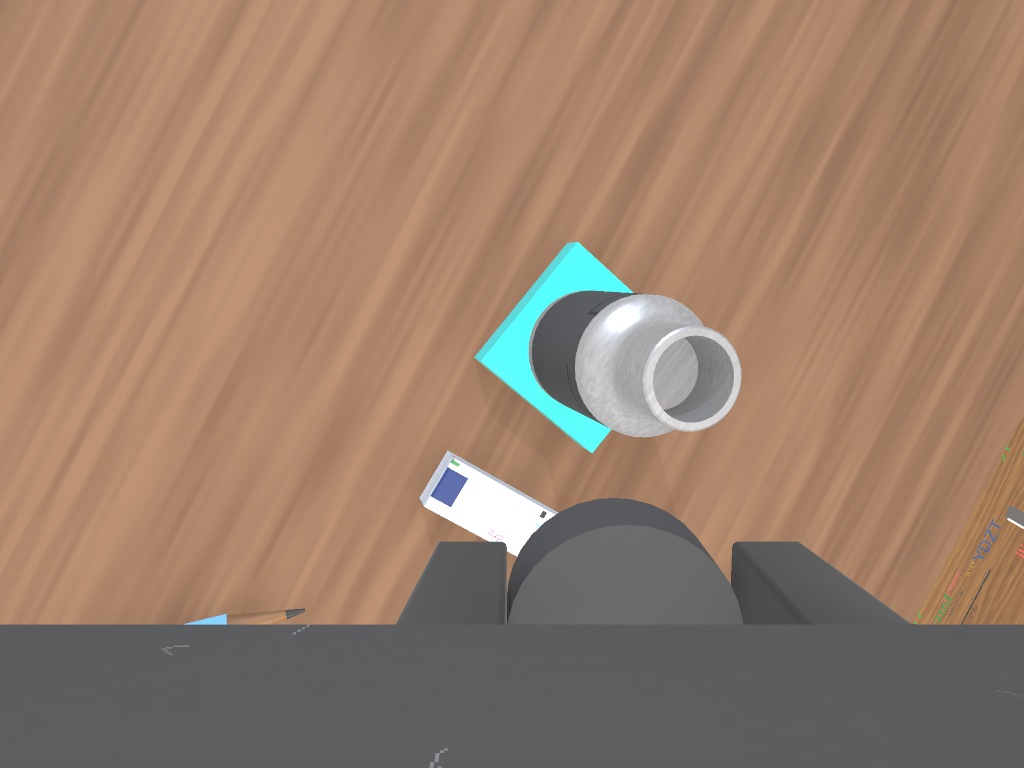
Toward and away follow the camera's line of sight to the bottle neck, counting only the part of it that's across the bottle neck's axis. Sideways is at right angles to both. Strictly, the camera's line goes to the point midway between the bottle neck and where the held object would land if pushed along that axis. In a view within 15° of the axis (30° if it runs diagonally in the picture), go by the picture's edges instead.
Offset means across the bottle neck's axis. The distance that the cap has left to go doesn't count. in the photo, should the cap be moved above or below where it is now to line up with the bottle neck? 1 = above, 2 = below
1

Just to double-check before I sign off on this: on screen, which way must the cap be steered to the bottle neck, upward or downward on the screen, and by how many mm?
Upward, 36.8 mm

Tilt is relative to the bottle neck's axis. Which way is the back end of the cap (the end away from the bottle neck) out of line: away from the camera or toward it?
Toward it

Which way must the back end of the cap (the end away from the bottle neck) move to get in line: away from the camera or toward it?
Away from the camera

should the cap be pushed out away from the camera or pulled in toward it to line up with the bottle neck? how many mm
pushed out away from the camera, 23.1 mm

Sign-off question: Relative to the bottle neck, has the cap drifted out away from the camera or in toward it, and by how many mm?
In toward the camera, 23.1 mm
